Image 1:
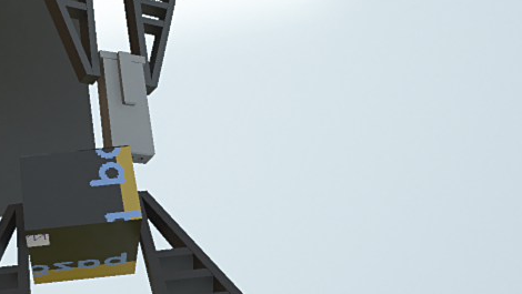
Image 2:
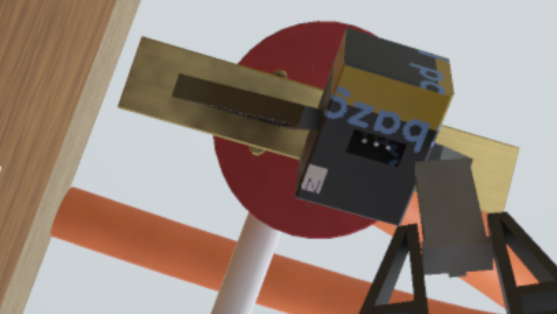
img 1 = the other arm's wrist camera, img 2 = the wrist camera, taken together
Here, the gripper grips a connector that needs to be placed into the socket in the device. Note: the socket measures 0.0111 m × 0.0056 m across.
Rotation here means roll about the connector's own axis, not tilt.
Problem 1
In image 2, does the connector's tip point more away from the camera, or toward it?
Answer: away

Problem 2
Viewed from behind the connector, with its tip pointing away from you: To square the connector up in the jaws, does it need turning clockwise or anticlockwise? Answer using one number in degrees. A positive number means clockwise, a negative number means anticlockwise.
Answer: -4

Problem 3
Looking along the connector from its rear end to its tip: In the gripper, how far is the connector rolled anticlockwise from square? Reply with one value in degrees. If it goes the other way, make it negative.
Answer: -4
